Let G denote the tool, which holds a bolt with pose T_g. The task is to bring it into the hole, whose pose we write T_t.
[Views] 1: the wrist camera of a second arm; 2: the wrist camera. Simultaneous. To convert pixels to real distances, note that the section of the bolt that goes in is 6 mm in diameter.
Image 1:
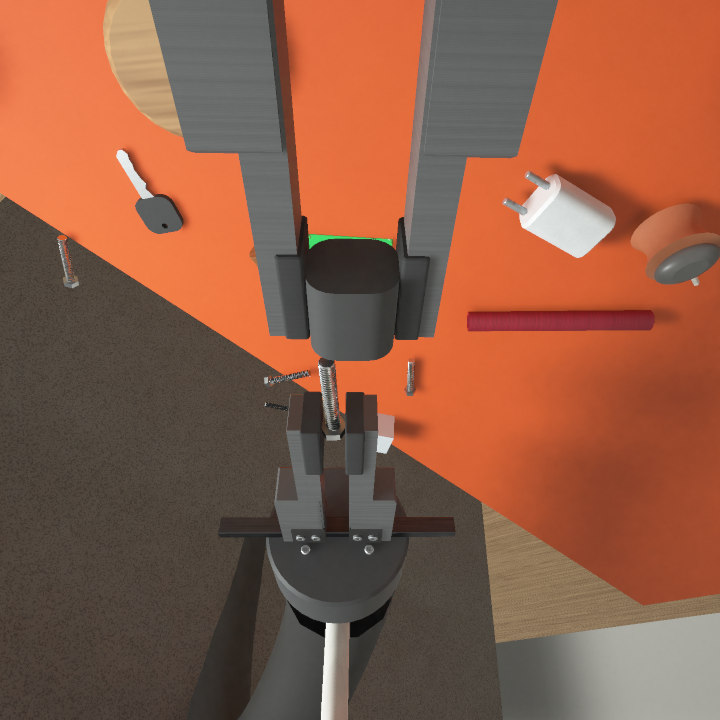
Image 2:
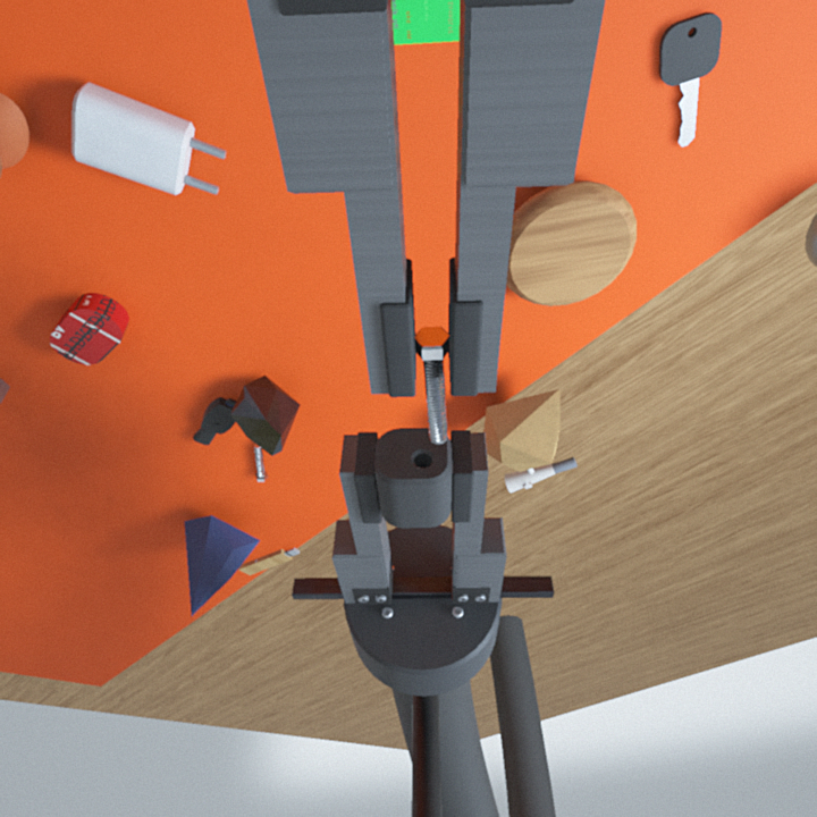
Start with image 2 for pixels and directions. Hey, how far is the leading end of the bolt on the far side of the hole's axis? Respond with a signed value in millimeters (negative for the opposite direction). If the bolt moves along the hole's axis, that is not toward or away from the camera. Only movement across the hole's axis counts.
0.4
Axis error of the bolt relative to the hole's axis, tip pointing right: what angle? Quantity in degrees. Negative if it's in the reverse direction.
2
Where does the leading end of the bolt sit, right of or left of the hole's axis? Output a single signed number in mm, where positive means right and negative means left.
5.3
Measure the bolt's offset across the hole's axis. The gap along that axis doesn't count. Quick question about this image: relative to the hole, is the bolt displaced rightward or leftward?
It's displaced rightward.
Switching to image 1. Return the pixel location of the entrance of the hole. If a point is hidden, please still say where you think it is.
[341, 341]
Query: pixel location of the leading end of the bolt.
[326, 361]
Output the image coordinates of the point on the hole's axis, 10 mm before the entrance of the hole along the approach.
[342, 361]
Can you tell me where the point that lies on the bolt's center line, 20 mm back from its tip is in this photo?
[330, 397]
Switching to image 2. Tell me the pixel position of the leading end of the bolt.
[438, 437]
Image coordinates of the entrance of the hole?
[422, 458]
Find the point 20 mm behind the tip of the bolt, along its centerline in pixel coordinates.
[435, 394]
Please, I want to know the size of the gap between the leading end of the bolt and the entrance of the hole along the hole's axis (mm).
10.6
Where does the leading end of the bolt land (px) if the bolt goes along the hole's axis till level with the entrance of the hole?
[438, 457]
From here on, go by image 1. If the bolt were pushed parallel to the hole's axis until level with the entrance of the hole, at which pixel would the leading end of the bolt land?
[325, 339]
